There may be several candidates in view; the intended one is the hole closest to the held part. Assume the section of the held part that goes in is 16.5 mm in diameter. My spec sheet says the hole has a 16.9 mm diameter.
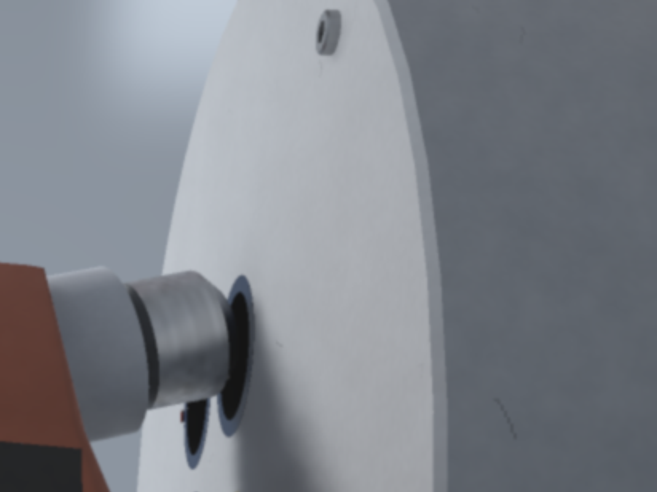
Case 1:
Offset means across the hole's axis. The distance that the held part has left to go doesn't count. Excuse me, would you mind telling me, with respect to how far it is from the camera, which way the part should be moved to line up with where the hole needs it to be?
Farther from the camera
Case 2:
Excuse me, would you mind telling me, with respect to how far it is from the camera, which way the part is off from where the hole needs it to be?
Too near the camera
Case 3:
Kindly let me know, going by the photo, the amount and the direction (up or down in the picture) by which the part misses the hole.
Up, 3.2 mm
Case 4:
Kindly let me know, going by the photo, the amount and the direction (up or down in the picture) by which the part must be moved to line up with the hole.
Down, 3.2 mm
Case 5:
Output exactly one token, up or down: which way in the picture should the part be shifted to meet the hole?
down
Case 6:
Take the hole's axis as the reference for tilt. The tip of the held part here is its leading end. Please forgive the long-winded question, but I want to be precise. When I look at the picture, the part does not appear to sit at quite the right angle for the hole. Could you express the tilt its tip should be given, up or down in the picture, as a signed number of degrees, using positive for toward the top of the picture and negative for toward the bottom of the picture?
-14°
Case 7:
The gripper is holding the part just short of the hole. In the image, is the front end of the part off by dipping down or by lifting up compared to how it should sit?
up
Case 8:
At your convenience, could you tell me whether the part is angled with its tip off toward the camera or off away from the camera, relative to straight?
Away
